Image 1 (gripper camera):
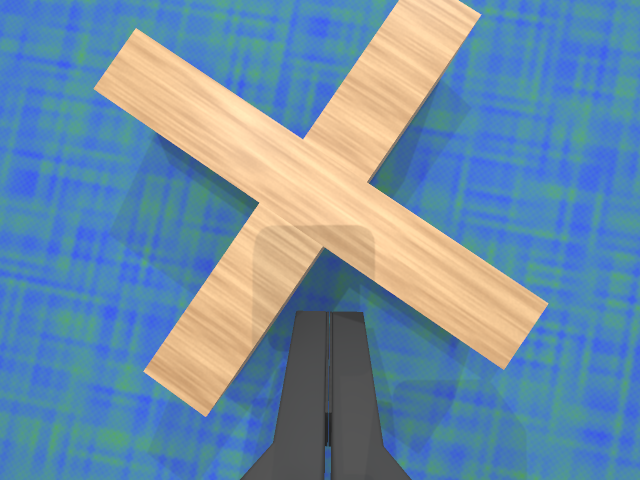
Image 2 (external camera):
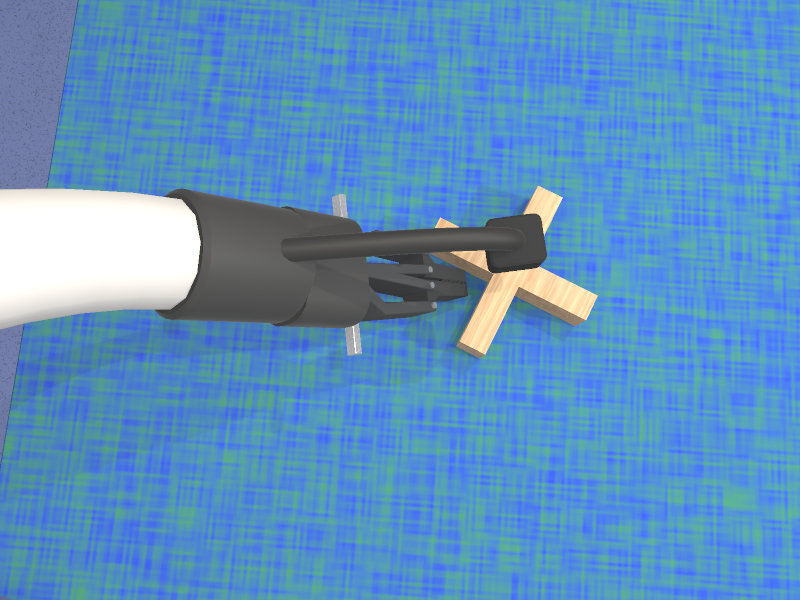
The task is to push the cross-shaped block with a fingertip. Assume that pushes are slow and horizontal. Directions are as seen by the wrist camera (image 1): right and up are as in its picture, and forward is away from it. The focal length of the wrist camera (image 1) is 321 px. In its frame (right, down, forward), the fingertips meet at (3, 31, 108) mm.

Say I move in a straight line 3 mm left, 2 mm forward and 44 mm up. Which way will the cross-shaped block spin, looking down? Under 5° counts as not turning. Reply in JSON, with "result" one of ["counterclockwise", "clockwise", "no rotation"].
{"result": "no rotation"}
